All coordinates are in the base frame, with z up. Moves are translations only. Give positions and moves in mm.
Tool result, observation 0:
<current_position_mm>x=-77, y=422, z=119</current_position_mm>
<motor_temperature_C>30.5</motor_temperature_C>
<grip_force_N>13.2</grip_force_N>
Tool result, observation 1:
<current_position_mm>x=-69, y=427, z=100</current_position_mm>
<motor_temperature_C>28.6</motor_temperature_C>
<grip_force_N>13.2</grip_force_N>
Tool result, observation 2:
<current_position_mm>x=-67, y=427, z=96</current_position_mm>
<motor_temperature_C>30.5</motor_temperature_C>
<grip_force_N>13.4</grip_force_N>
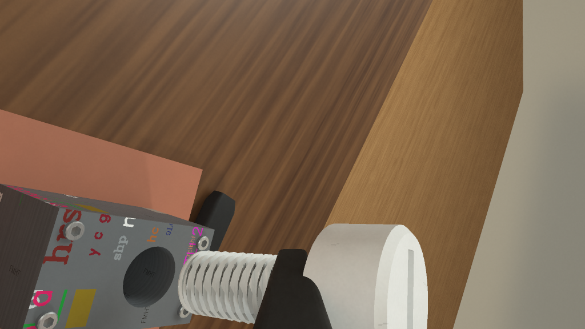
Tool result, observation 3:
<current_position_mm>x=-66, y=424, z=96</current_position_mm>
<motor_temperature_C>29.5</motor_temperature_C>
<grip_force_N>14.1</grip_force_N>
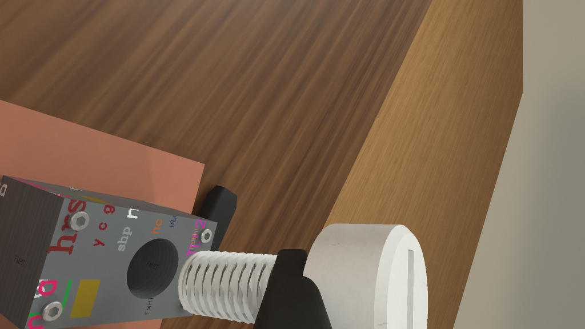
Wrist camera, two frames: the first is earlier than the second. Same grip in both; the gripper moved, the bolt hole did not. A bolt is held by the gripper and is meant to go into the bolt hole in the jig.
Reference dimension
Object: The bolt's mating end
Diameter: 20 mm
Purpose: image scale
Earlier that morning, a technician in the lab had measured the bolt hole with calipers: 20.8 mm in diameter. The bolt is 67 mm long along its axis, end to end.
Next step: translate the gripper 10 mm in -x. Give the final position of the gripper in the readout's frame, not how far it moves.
x=-76, y=424, z=96
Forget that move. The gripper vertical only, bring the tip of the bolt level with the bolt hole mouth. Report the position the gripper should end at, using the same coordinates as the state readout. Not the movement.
x=-66, y=424, z=76
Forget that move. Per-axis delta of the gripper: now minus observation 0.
x=11, y=2, z=-23
